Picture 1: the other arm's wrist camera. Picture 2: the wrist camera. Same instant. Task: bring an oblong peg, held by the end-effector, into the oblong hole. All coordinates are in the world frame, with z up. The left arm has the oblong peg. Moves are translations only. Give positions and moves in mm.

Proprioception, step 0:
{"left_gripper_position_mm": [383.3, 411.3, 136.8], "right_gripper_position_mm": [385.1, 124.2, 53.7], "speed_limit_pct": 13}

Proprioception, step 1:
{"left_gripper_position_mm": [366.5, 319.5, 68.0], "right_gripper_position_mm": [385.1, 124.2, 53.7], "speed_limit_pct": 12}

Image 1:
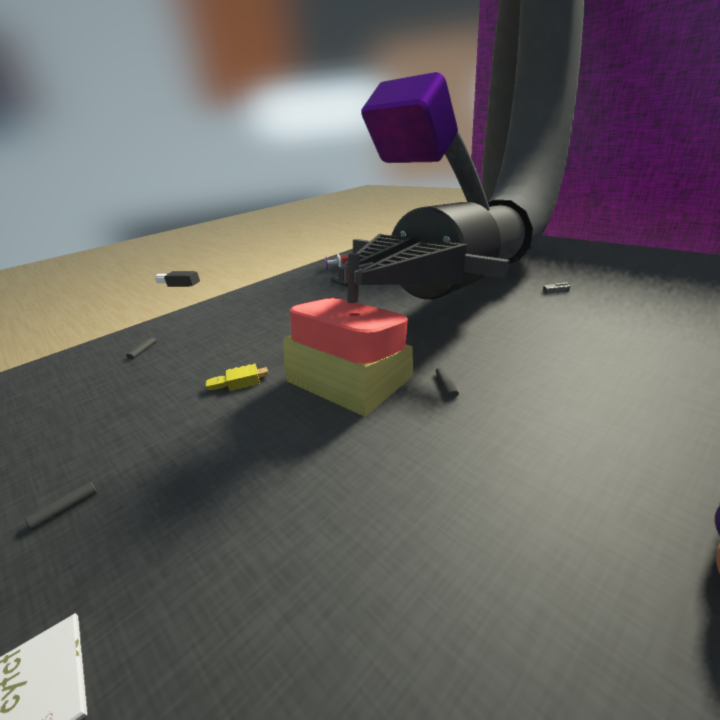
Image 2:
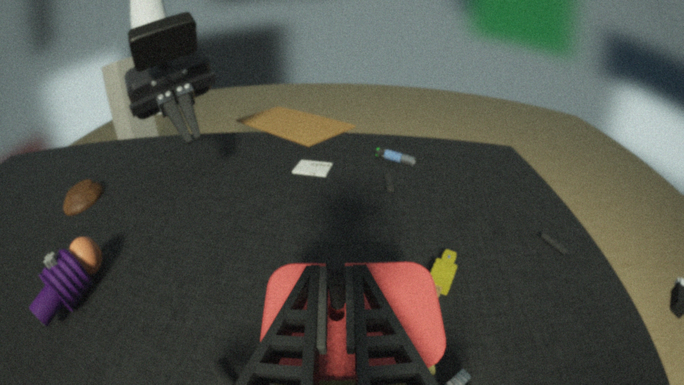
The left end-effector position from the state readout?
[366.5, 319.5, 68.0]

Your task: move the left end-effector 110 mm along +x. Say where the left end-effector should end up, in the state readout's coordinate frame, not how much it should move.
[476.5, 319.5, 68.0]
